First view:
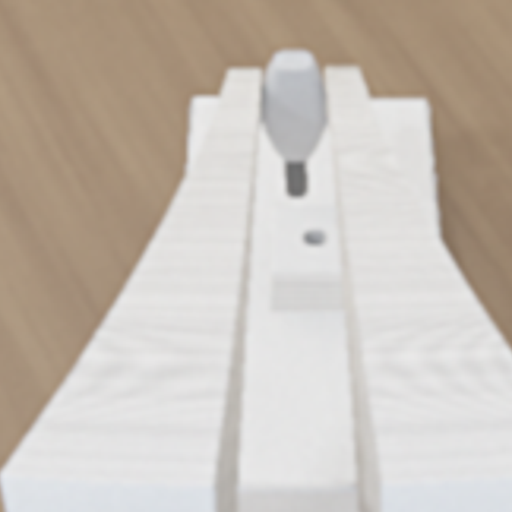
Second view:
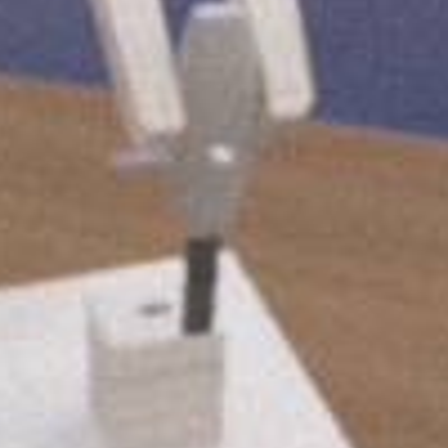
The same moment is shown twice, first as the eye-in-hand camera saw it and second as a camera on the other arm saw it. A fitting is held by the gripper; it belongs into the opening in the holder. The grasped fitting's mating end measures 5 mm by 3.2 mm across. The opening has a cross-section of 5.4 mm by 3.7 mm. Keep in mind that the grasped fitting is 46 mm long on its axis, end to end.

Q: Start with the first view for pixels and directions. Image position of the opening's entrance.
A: [314, 237]
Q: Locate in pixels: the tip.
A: [296, 191]
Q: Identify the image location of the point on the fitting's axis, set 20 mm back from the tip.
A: [295, 141]
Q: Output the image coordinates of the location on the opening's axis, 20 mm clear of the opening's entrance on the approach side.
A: [320, 191]
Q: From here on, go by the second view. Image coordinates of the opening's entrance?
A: [154, 309]
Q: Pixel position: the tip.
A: [197, 329]
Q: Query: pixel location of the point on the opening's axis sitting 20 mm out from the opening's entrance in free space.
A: [152, 186]
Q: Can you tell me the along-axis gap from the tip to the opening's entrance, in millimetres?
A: 1.9 mm
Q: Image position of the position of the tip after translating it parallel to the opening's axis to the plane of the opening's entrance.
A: [197, 340]
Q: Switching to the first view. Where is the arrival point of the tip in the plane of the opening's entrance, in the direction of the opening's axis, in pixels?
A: [296, 196]
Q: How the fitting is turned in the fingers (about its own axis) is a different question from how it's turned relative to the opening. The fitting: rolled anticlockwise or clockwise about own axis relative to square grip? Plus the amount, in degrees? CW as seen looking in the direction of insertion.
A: Can't tell exactly from this view: probably between 5° clockwise and 28° anticlockwise. I'd look again from closer, or from another side.
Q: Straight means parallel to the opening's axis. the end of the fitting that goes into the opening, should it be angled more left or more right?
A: left
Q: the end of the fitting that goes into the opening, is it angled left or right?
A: right
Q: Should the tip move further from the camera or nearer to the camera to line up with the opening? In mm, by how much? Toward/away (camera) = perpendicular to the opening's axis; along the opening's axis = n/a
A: Nearer, 8.9 mm
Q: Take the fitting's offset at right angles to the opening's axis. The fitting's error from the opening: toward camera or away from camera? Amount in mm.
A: Away from camera, 8.9 mm.
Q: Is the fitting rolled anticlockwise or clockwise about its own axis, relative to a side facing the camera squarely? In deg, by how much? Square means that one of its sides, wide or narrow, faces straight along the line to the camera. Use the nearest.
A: Unclear from this view: probably between 24° clockwise and 10° anticlockwise. A closer look or another angle would help.
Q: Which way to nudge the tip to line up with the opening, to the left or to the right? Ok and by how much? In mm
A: Right, 4.6 mm
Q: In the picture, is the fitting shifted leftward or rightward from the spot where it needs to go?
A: It's shifted leftward.
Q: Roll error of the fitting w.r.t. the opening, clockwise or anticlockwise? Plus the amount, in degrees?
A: Can't tell exactly from this view: probably between 17° clockwise and 16° anticlockwise. I'd look again from closer, or from another side.
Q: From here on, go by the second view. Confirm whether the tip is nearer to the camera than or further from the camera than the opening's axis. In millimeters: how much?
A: Nearer, 7.9 mm
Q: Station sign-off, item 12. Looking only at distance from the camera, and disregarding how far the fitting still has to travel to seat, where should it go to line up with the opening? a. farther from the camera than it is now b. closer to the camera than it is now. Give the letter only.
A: a
